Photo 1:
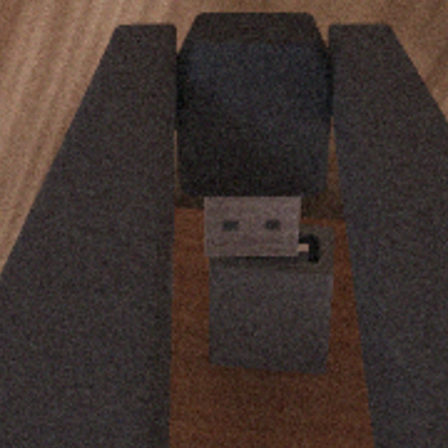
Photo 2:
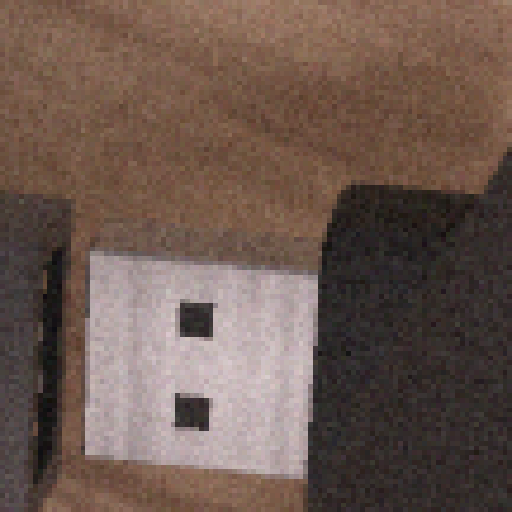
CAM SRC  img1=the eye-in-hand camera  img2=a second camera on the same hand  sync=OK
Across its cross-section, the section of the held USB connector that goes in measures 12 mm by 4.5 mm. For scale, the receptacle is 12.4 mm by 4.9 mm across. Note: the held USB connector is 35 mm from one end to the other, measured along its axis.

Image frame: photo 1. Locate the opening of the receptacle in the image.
(272, 245)

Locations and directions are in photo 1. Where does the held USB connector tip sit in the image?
(250, 244)

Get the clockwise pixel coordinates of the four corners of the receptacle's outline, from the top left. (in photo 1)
(227, 228), (320, 236), (319, 263), (223, 256)

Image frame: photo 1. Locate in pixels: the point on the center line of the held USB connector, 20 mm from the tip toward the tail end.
(252, 127)

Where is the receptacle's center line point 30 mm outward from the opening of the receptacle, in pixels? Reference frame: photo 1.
(278, 64)

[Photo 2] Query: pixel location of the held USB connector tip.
(93, 336)

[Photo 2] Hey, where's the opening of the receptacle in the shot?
(49, 363)

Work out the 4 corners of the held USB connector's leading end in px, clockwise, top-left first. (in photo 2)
(106, 213), (100, 419), (80, 458), (85, 247)

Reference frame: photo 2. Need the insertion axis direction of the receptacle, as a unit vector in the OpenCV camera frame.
[-0.99, -0.10, -0.04]

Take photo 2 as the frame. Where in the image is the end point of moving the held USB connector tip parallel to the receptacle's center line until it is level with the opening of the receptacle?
(39, 331)

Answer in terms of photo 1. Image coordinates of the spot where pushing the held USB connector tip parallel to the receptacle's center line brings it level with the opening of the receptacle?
(249, 259)

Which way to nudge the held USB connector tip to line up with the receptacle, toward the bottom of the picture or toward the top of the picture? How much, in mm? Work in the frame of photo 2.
1.6 mm down

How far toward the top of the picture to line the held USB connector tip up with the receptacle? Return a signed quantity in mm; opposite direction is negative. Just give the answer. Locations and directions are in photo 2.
-1.6

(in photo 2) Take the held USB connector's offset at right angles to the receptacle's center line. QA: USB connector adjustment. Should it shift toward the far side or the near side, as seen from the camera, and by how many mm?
Far side, 3.5 mm

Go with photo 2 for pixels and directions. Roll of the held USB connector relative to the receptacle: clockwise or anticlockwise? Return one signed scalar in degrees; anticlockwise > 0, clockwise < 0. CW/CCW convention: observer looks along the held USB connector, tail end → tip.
6

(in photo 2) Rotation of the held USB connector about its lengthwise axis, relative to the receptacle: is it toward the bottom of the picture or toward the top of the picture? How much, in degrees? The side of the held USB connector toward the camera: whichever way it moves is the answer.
6° down

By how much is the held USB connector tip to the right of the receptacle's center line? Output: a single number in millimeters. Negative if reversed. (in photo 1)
-2.9

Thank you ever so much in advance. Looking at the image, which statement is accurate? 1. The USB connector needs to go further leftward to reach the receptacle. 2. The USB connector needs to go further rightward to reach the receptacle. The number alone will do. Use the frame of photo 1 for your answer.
2

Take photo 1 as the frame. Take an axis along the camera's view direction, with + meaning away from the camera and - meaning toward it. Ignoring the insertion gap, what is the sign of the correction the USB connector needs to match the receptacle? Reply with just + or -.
+

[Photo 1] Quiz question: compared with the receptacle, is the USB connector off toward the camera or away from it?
Toward it
